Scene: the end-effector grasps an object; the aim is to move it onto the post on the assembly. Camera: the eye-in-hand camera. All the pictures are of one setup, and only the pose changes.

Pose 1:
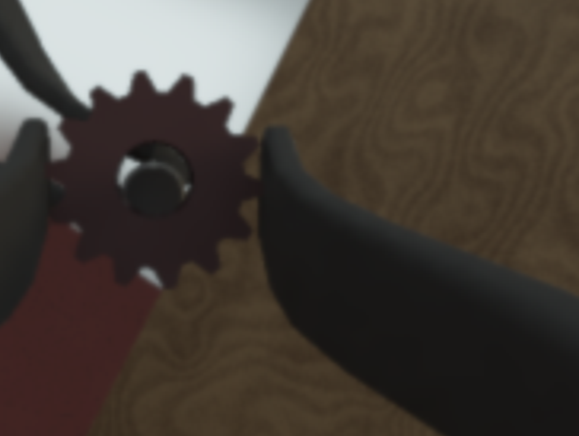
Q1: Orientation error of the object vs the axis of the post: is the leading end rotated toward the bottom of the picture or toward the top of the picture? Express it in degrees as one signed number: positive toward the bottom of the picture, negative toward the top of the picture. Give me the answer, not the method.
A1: -5
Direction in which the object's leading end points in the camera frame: [-0.04, 0.19, 0.98]

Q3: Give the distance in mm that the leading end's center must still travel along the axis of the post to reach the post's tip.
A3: Hard to tell when looking along the axis: about 0 to 13 mm. A look from the side would help.

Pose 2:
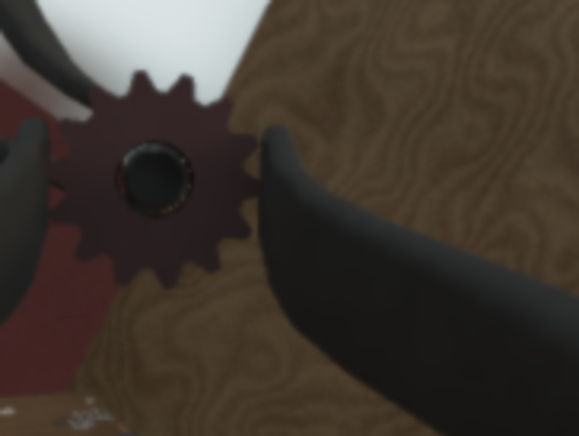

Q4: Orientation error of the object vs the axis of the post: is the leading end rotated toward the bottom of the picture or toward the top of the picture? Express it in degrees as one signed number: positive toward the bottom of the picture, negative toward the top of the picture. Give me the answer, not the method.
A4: 0
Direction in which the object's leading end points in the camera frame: [-0.04, 0.19, 0.98]

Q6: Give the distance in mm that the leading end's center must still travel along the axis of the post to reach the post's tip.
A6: Hard to tell when looking along the axis: about 0 to 10 mm. A look from the side would help.

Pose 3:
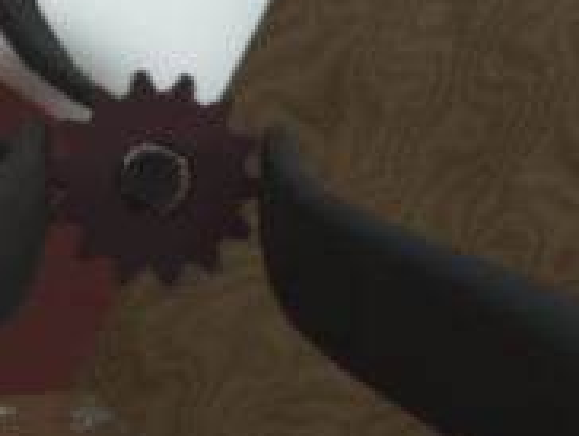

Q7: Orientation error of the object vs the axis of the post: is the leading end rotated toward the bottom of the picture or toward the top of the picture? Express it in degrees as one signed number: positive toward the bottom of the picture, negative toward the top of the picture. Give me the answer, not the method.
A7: 0
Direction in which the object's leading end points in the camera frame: [-0.04, 0.19, 0.98]

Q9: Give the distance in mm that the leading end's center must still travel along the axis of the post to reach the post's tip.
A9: Hard to tell when looking along the axis: about 0 to 14 mm. A look from the side would help.

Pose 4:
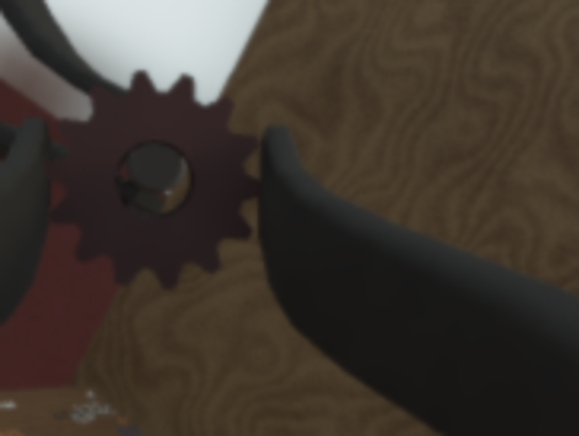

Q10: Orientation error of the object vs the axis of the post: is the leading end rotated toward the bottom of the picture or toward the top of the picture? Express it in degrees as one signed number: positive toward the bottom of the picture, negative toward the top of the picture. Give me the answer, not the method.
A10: 0
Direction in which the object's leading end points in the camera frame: [-0.04, 0.19, 0.98]

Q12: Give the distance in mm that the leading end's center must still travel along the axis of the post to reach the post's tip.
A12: Hard to tell when looking along the axis: about 4 to 21 mm. A look from the side would help.

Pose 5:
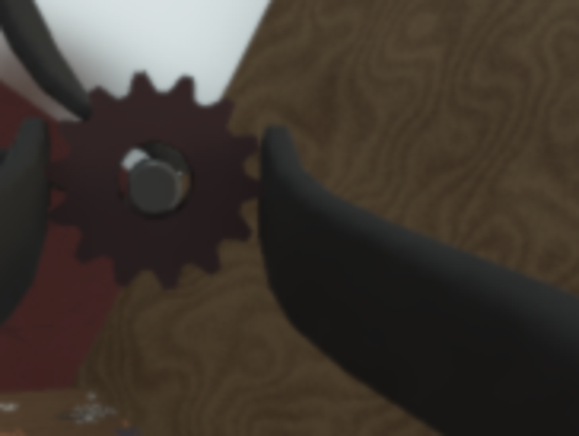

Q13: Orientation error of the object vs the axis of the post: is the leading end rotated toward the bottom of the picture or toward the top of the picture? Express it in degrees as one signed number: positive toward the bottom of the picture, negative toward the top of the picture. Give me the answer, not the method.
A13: -1
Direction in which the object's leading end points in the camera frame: [-0.04, 0.18, 0.98]

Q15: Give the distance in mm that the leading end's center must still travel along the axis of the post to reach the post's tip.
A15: Hard to tell when looking along the axis: about 22 to 41 mm. A look from the side would help.

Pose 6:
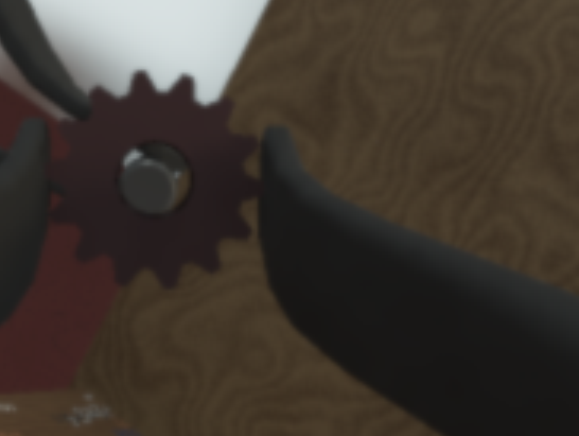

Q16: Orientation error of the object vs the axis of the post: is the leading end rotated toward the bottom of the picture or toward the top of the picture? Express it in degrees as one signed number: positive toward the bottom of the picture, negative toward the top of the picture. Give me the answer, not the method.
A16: 0
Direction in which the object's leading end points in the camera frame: [-0.04, 0.19, 0.98]

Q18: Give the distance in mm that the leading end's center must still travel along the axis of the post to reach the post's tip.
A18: Hard to tell when looking along the axis: about 14 to 33 mm. A look from the side would help.

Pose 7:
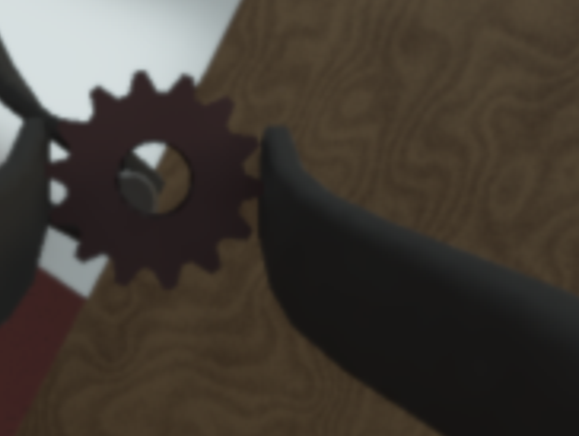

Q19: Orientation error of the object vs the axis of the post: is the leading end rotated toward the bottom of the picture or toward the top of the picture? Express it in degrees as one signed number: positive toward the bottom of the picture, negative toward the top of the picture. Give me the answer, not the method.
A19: -5
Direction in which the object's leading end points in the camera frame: [-0.04, 0.19, 0.98]

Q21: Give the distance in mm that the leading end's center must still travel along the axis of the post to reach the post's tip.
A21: Hard to tell when looking along the axis: about 6 to 23 mm. A look from the side would help.

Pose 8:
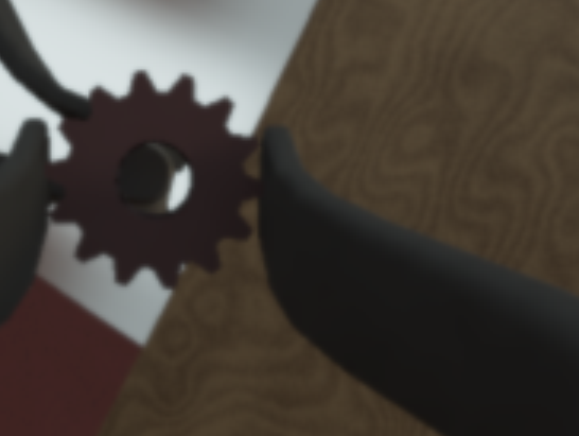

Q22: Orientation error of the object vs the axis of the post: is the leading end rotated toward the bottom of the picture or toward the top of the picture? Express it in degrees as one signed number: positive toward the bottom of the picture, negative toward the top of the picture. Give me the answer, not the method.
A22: -8
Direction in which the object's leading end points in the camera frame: [-0.04, 0.19, 0.98]

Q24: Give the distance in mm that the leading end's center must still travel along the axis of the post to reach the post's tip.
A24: Hard to tell when looking along the axis: about 0 to 13 mm. A look from the side would help.
